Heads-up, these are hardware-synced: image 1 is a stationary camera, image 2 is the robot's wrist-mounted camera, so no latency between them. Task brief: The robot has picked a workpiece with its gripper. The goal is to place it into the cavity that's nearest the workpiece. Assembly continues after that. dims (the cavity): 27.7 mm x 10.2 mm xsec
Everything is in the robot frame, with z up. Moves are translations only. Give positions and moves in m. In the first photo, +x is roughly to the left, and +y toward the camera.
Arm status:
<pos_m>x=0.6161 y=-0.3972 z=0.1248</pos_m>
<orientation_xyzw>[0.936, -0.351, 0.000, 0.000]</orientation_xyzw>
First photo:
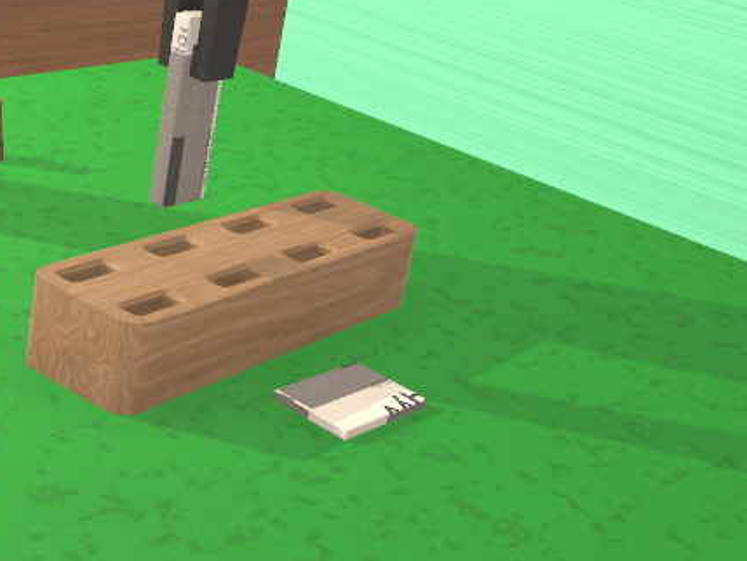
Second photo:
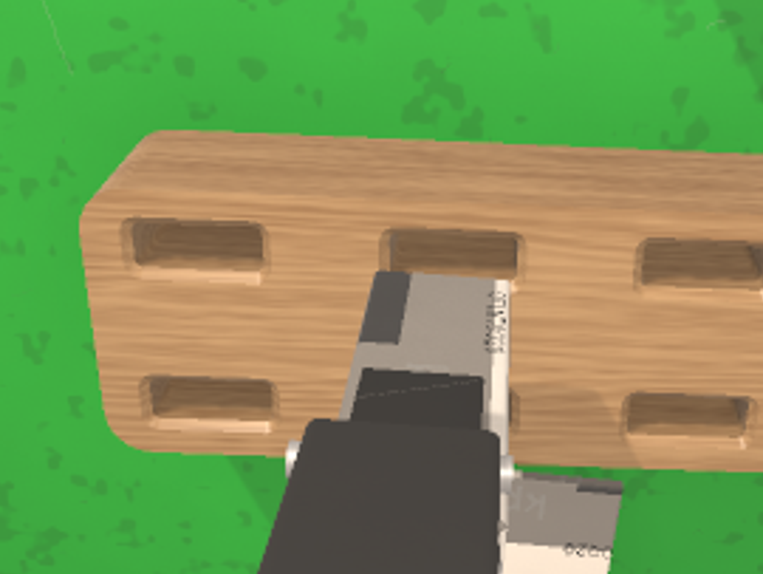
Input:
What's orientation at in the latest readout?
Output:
[0.936, -0.351, 0.000, 0.000]

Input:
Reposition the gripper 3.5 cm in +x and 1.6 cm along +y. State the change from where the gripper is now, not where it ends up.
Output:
x=0.0350 y=0.0160 z=0.0000
